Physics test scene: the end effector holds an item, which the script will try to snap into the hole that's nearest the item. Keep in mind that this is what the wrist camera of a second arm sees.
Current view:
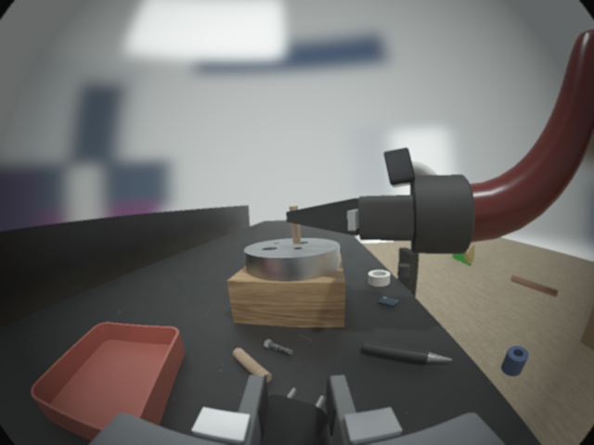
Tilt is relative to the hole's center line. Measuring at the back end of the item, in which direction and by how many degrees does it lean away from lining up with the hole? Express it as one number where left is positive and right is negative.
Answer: +2.7°
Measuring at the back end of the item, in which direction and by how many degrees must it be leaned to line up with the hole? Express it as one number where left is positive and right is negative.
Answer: -2.7°
